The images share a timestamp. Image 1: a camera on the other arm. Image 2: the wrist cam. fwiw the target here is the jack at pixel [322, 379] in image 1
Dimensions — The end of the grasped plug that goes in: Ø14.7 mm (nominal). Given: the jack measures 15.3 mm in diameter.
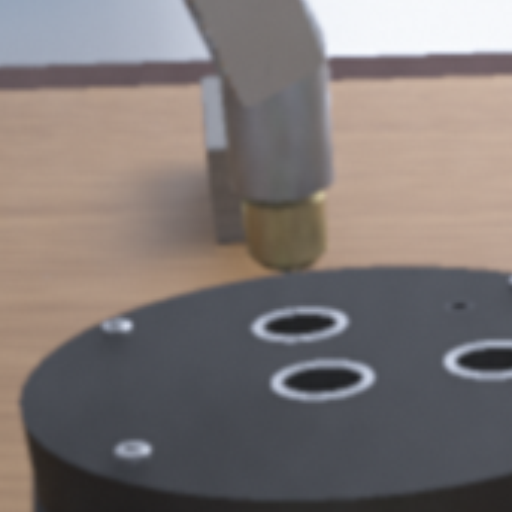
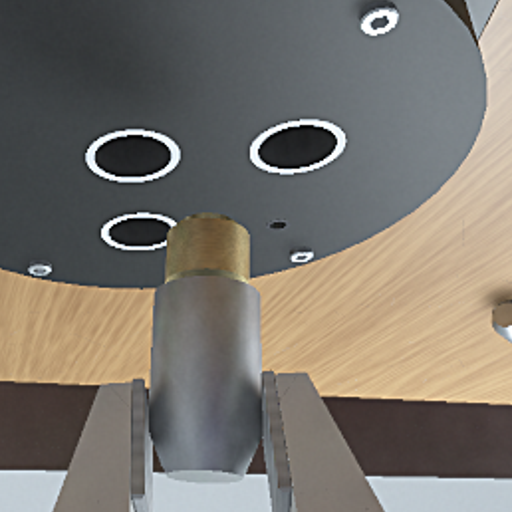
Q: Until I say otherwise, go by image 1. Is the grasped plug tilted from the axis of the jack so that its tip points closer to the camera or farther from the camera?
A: Farther

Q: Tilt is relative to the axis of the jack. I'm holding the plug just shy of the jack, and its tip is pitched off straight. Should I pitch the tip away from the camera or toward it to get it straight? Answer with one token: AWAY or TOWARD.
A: TOWARD

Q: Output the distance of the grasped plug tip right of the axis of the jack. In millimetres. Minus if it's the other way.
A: -4.3

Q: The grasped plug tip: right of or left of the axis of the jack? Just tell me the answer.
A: Left

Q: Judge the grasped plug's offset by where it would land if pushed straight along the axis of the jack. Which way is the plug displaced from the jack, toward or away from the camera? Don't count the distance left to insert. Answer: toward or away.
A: away

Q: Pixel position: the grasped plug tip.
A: [288, 261]

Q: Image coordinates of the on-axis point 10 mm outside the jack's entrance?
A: [318, 324]

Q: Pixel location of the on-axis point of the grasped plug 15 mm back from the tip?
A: [281, 176]

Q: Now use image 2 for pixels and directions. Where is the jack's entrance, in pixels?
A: [132, 157]

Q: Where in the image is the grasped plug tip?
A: [207, 226]

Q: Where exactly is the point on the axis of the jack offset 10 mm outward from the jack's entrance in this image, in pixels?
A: [134, 201]

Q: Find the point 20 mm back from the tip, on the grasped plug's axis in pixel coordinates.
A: [206, 329]

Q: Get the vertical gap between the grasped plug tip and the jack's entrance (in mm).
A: 17.7

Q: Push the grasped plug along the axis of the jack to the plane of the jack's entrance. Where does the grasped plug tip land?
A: [201, 145]

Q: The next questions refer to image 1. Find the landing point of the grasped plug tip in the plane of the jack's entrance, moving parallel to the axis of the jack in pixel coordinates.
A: [297, 357]
